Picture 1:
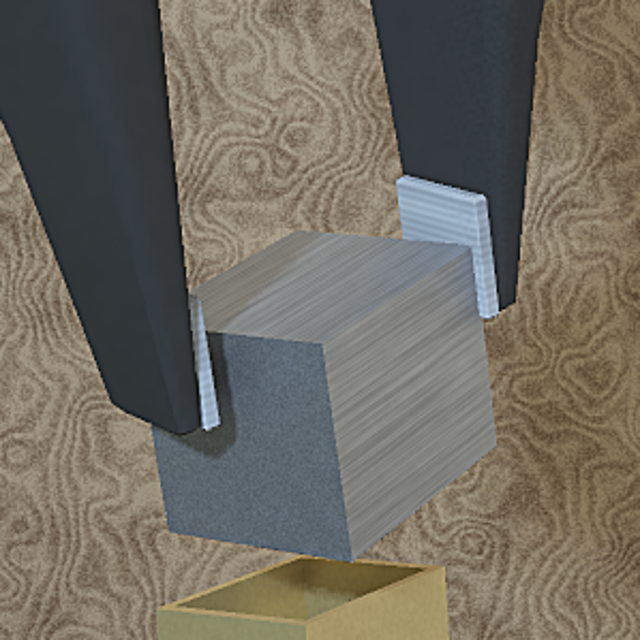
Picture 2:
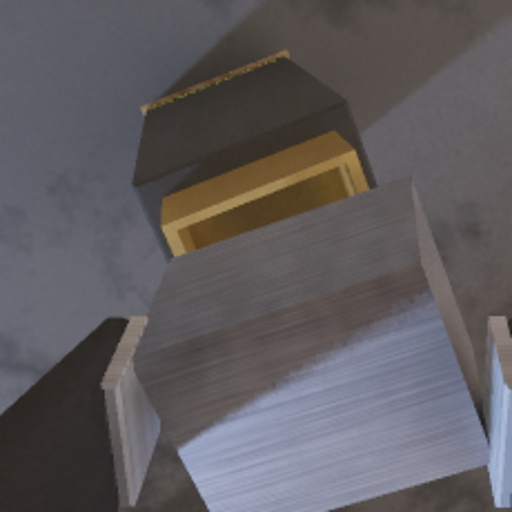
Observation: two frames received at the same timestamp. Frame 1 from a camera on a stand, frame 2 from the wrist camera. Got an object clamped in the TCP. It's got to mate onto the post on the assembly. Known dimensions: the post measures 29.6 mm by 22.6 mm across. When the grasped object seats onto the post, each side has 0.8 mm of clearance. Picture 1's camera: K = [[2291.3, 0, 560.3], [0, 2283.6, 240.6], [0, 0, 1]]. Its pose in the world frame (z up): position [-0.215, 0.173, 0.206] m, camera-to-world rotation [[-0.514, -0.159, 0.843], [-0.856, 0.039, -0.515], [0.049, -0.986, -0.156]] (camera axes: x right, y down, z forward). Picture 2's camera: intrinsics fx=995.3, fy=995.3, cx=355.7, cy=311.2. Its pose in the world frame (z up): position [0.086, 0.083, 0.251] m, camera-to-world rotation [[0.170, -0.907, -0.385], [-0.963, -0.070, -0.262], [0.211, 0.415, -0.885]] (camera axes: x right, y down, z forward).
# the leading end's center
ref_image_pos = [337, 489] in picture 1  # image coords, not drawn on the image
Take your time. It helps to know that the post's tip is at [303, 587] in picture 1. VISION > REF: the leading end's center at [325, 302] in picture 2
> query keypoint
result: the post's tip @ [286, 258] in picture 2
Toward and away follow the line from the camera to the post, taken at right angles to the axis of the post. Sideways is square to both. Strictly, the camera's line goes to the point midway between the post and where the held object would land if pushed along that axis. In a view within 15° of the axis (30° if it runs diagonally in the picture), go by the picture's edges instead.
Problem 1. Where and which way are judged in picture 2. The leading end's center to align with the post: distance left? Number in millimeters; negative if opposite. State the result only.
2.4

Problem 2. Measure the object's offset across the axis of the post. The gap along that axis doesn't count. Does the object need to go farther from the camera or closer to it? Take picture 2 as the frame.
Closer to the camera, by 4.3 mm.

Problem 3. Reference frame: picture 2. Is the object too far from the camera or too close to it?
Too far from the camera, by 4.3 mm.

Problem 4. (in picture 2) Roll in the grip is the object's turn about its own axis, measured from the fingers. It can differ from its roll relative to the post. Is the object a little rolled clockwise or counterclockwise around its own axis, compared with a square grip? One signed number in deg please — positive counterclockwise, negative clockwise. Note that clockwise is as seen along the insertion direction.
20

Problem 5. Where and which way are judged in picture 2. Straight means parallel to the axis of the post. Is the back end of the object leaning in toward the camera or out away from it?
away

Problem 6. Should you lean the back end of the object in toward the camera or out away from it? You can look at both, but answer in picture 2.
toward
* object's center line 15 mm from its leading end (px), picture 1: [321, 378]
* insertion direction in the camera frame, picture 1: [0.05, 0.99, 0.10]
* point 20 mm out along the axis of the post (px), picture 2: [303, 300]
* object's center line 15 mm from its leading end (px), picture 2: [320, 357]
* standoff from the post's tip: 12.1 mm
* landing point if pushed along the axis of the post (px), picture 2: [313, 277]
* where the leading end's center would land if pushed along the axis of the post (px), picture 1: [343, 584]
